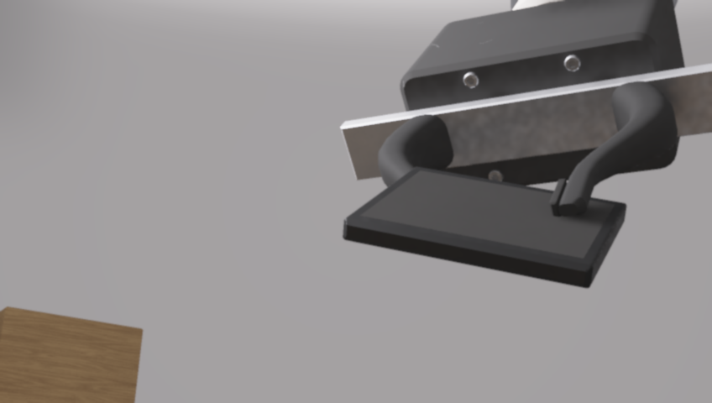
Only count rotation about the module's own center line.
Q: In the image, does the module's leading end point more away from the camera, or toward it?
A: Toward

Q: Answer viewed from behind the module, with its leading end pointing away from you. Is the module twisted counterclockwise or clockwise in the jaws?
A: Counterclockwise

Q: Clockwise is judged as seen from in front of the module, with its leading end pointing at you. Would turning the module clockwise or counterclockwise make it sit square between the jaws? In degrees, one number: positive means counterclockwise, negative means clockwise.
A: +17
